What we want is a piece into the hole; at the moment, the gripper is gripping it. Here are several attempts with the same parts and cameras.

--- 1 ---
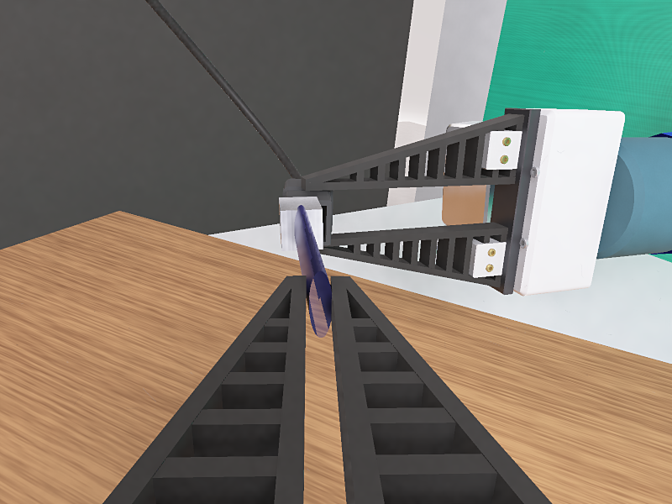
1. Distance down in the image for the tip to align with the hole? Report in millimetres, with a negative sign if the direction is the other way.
4.1
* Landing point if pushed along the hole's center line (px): (298, 213)
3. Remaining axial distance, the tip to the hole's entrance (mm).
Unclear from nearly end-on: roughly 0 to 10 mm. A look from the side would settle it.

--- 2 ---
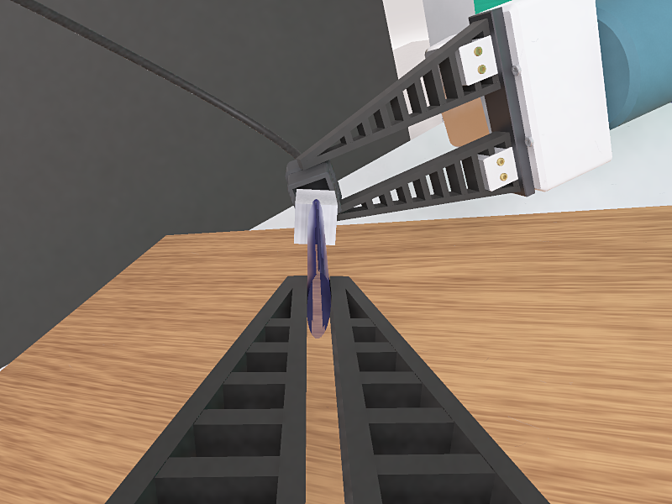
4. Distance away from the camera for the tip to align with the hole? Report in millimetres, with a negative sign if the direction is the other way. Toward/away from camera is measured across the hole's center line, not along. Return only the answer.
1.9
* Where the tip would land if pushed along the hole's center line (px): (314, 195)
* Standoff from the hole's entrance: 18.2 mm

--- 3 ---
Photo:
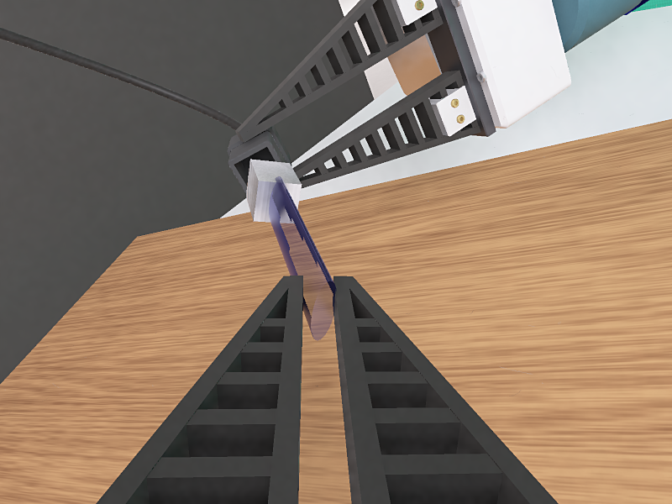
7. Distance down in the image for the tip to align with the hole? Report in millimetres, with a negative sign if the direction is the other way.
0.2
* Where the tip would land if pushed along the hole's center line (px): (267, 171)
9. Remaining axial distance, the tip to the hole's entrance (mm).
Unclear from nearly end-on: roughly 0 to 20 mm. A look from the side would settle it.

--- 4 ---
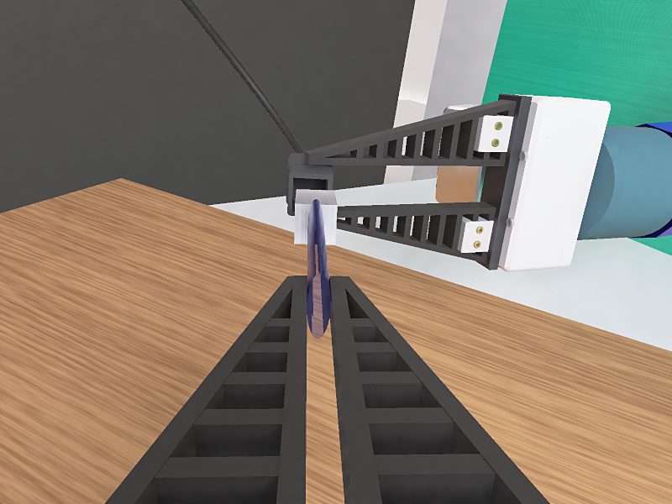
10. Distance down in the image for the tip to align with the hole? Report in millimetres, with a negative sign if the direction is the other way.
0.4
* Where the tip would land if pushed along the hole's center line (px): (314, 194)
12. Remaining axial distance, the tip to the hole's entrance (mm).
Unclear from nearly end-on: roughly 7 to 29 mm. A look from the side would settle it.

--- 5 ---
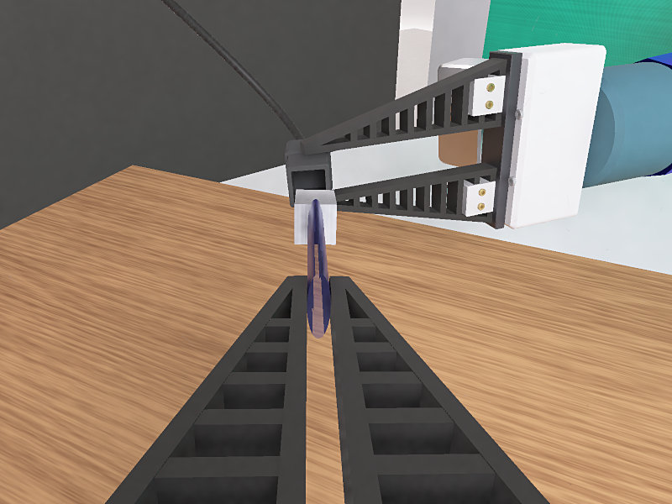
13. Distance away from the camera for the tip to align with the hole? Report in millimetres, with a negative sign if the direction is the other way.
1.2
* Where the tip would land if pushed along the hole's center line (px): (313, 183)
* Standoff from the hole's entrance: 28.8 mm

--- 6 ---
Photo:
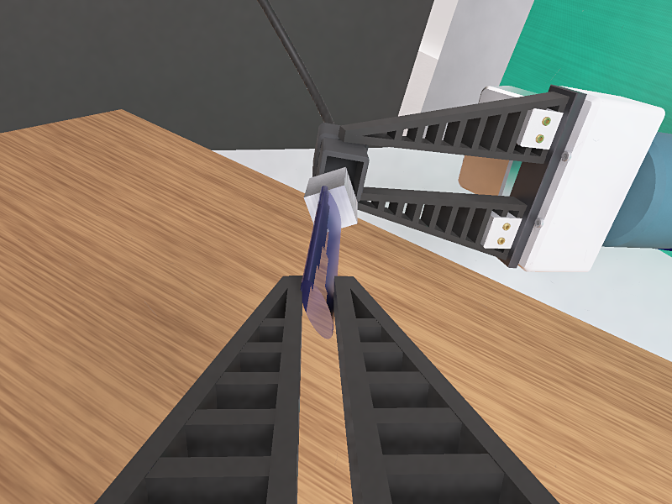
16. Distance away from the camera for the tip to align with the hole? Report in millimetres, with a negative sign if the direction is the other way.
-1.5
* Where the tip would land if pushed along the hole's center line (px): (332, 181)
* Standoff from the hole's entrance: 9.7 mm

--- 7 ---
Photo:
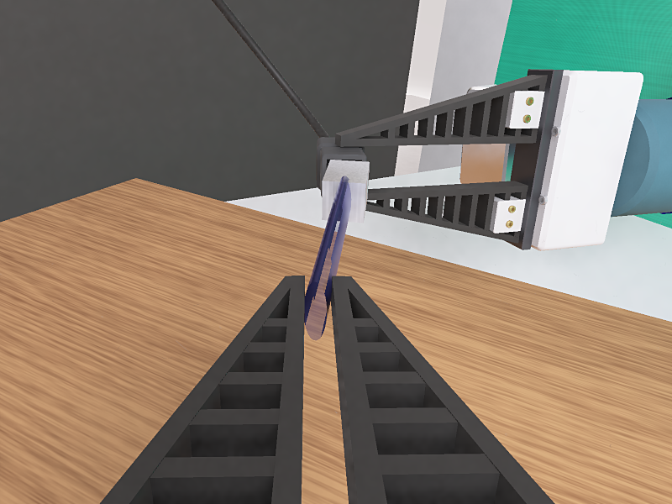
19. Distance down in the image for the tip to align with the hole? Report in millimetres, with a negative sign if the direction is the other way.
4.1
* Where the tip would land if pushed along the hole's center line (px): (345, 167)
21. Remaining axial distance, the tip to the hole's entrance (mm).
Unclear from nearly end-on: roughly 8 to 30 mm. A look from the side would settle it.
